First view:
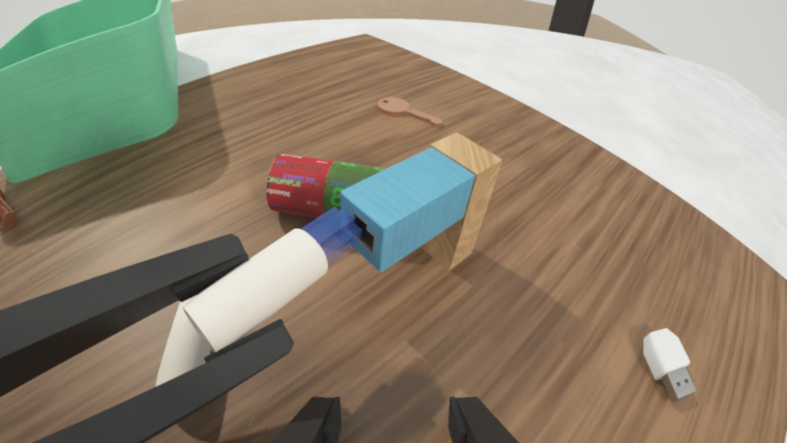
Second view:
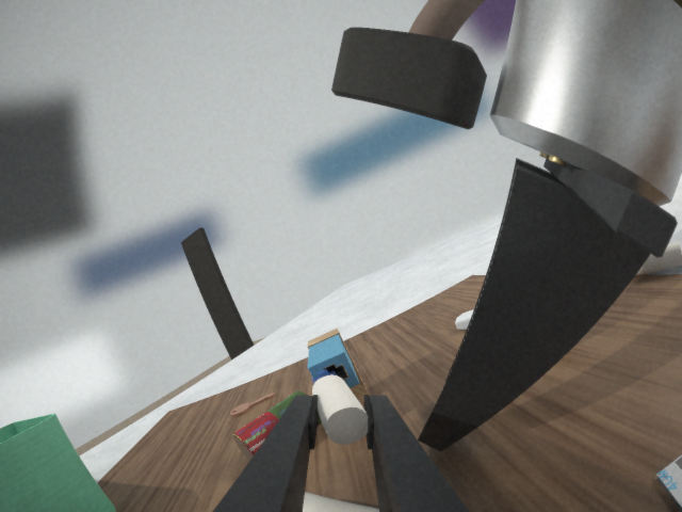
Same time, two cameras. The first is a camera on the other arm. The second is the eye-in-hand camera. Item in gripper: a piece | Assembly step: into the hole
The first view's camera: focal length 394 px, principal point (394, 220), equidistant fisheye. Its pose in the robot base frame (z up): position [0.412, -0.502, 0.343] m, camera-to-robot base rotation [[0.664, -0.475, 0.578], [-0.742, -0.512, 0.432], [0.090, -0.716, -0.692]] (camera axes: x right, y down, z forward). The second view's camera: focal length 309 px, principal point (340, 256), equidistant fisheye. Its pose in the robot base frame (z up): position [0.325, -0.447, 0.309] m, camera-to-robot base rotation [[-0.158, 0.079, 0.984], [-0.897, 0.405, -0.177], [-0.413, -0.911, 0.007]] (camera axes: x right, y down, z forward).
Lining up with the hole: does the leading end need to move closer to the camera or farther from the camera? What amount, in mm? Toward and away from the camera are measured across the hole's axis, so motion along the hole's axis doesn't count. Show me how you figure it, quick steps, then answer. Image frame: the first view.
The first view: leading end at (347, 224), hole at (360, 233)
The second view: leading end at (324, 380), hole at (333, 376)
Let g be the gap along the axis, d the offset away from the first view's camera, and s the offset downward in the first view
s ≈ -4.1 mm
In the first view it looks 2.1 mm out along the axis: 0.89 g + 0.46 d + 0.01 s = 2.1
In the second view it looks 1.5 mm out along the axis: 0.34 g + 0.87 d + 0.34 s = 1.5
Solving: g = 0.9 mm, d = 3.0 mm
=> closer, 3.0 mm

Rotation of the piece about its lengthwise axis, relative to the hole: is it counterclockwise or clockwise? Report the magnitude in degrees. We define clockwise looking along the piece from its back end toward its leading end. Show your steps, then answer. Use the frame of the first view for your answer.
Across its leading end, its midline runs from (334, 213) to (361, 236)
Matched to the hole, that would run from (333, 215) to (361, 234)
So it's rolled about 9° clockwise
=> clockwise, 9°

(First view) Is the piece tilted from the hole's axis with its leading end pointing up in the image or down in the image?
up

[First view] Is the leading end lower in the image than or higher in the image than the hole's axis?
higher

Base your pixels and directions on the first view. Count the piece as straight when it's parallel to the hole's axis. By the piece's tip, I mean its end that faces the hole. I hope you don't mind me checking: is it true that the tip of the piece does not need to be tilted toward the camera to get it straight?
No
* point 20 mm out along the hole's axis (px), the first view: (304, 265)
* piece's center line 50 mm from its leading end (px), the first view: (210, 323)
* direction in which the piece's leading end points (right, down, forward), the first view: [0.63, -0.49, 0.60]
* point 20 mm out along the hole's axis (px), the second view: (336, 391)
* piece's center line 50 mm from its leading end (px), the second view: (345, 422)
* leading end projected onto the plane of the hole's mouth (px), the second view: (324, 380)
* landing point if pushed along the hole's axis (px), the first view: (349, 223)
